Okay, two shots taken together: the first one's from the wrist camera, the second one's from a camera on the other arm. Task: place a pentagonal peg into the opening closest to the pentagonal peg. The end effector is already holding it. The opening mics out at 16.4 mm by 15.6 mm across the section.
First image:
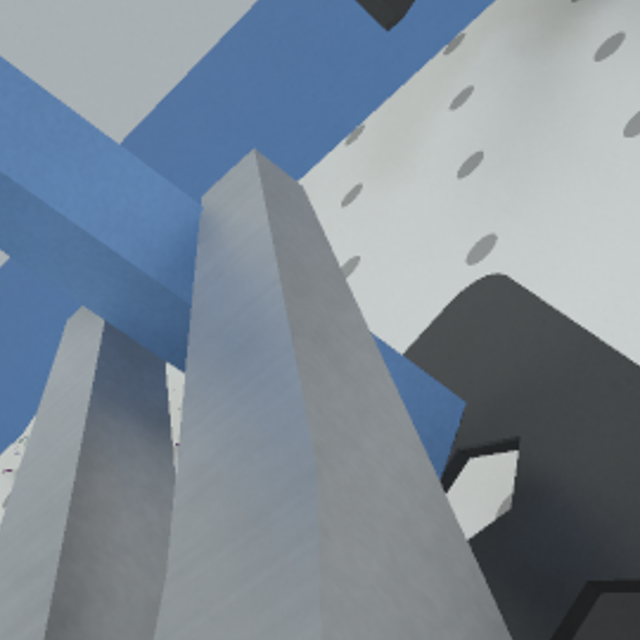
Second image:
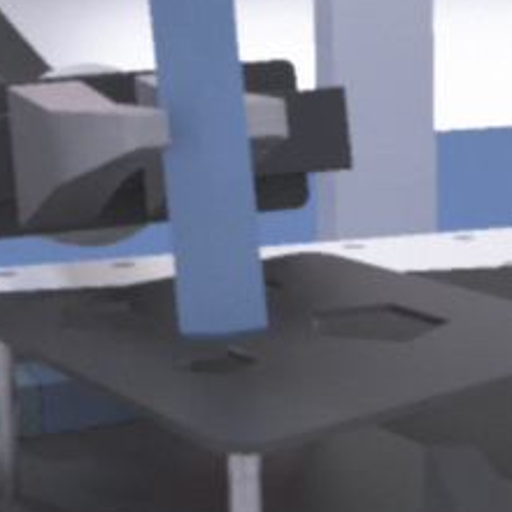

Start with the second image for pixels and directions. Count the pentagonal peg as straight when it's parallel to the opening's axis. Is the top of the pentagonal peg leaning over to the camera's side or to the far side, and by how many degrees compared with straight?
To the far side, 10 degrees.
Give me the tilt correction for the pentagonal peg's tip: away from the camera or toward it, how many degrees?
Away from the camera, 10°
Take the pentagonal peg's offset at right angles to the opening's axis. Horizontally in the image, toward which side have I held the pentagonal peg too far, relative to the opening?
The right.
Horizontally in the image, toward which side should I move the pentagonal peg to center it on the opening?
The left.
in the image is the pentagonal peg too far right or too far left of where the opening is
too far right
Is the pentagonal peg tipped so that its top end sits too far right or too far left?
left
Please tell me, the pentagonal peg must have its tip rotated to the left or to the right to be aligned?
To the left.
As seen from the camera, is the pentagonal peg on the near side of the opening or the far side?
near
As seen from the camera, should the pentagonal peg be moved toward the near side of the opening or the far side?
far
